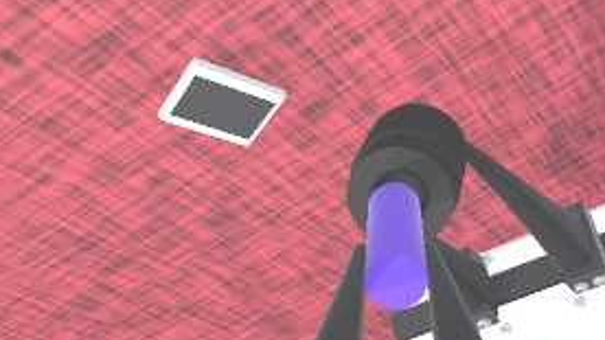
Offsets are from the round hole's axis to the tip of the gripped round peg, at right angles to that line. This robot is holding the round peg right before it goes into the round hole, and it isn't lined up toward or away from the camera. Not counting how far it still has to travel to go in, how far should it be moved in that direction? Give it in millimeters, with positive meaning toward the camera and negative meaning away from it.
-1.6 mm
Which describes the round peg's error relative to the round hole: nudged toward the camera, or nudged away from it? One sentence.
It's nudged toward the camera.
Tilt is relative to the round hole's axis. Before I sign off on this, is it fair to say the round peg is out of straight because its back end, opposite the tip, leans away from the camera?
No
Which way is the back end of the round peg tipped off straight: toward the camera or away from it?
The back end is tipped toward the camera.
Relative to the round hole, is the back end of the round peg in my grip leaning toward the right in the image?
Yes
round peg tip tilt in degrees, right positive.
-9
